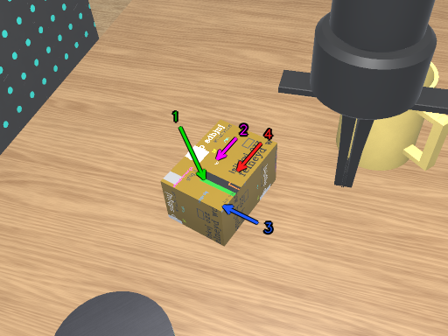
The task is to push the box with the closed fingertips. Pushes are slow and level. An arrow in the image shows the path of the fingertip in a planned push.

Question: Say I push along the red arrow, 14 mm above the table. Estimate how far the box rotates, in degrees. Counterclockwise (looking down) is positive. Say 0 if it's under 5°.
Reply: 0
